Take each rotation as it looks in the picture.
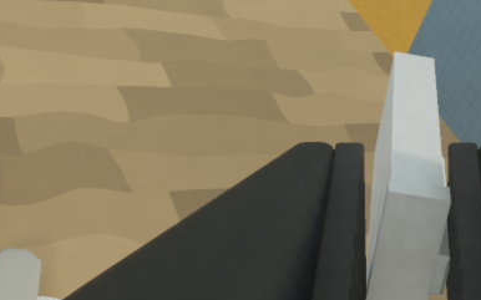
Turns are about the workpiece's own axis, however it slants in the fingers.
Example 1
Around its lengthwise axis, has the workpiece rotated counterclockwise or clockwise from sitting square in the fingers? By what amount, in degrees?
11° clockwise
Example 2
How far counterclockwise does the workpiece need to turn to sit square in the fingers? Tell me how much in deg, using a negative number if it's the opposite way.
11
